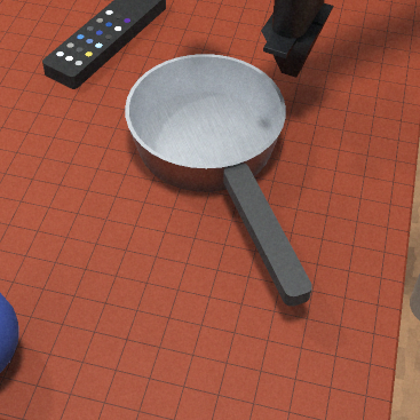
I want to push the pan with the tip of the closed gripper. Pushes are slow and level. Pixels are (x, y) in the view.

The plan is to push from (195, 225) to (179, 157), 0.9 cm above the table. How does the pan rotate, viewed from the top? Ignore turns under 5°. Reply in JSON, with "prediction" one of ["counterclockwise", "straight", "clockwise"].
{"prediction": "clockwise"}
